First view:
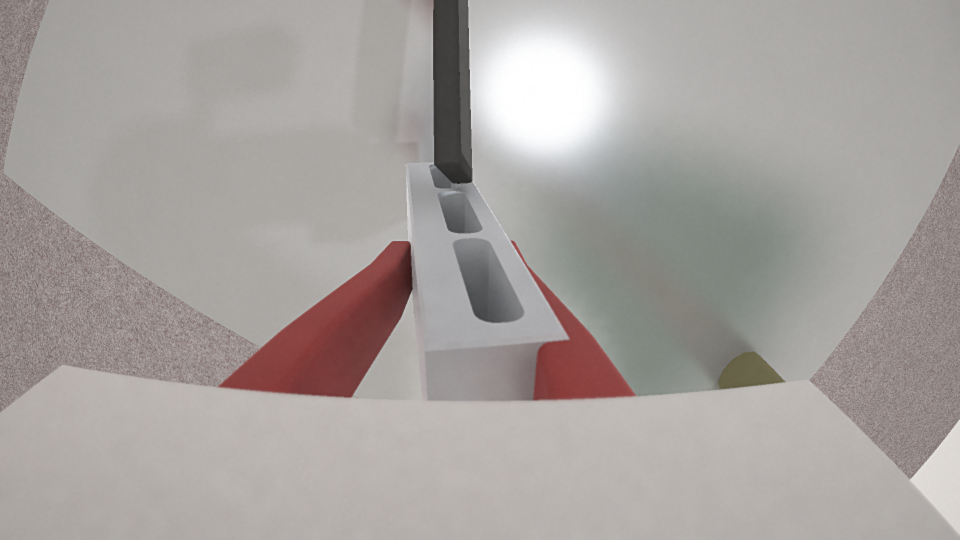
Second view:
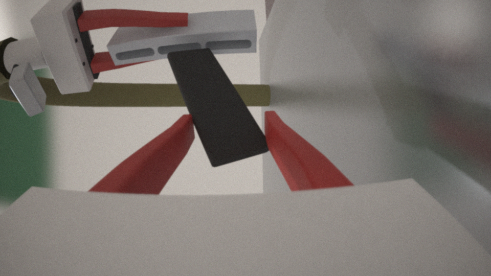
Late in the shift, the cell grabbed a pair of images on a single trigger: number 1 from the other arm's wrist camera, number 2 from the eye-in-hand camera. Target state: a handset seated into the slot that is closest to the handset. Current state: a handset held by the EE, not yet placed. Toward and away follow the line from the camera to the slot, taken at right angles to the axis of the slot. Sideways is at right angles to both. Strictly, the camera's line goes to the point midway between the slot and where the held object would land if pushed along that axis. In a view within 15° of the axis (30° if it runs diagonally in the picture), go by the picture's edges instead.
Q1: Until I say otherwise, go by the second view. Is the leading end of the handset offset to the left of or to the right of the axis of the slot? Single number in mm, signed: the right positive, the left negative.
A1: 12
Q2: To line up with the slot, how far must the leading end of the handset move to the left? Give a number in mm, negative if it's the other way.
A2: 12
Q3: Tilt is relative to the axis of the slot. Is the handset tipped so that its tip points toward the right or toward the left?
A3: Its tip points toward the left.
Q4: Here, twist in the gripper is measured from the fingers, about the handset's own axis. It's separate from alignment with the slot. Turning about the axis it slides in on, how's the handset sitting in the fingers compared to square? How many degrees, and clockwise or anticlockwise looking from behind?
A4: 14.5 degrees clockwise
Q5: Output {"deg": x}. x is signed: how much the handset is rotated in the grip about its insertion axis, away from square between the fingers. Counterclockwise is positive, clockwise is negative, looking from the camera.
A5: {"deg": -14.5}
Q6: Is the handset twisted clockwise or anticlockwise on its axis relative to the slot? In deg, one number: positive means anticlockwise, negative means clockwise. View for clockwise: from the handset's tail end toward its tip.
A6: -14.3
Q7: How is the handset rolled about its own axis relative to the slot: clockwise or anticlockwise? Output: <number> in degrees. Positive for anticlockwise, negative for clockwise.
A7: -14.3
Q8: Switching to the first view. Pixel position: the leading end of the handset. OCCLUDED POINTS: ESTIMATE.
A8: (455, 175)
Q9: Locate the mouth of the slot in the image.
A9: (457, 209)
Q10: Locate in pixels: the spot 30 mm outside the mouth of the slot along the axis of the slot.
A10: (458, 128)
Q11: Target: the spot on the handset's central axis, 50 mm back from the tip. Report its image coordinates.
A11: (453, 56)
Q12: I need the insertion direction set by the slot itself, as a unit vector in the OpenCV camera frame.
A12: [-0.02, 0.90, 0.43]
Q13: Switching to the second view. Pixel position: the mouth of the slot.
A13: (179, 48)
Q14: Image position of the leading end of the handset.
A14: (189, 53)
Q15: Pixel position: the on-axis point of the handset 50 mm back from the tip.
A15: (203, 81)
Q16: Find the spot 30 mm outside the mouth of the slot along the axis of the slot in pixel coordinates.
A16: (174, 65)
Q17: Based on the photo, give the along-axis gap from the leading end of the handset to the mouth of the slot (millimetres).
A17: 10 mm
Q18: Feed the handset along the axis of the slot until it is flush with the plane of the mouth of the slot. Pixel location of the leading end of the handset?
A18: (190, 48)
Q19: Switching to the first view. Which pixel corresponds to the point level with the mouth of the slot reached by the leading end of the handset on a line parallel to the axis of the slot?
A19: (455, 199)
